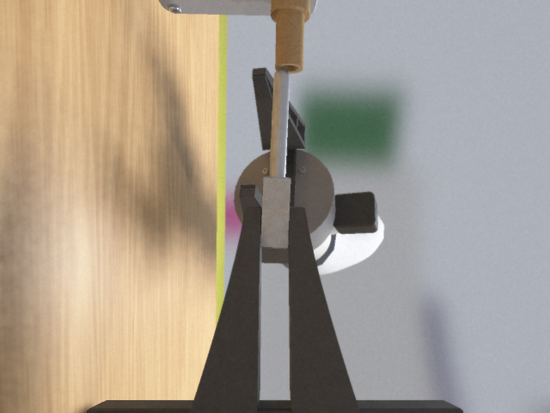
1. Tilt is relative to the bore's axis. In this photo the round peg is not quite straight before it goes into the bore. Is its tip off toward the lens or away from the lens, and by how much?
Away from the lens, 1.9°
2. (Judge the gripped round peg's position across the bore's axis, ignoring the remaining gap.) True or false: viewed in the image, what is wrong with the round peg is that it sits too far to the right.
False
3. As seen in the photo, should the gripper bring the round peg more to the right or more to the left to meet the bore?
It should bring it more to the right.
